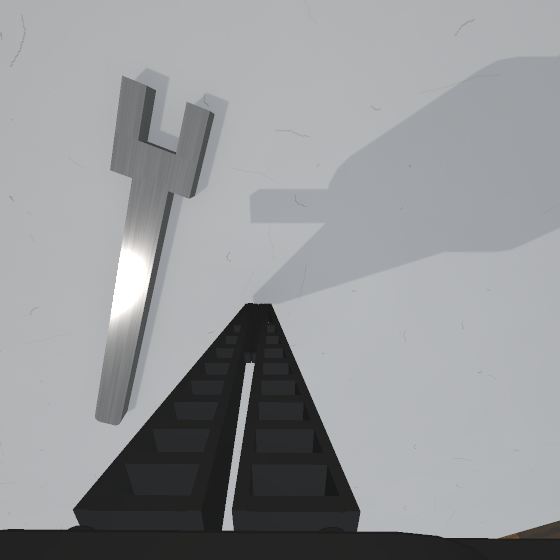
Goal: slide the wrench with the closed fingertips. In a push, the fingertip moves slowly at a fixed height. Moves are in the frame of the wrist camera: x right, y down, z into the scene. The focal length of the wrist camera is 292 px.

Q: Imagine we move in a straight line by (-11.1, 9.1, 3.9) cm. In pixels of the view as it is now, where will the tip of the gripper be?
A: (73, 458)

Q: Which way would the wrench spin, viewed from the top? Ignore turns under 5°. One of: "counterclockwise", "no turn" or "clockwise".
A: no turn
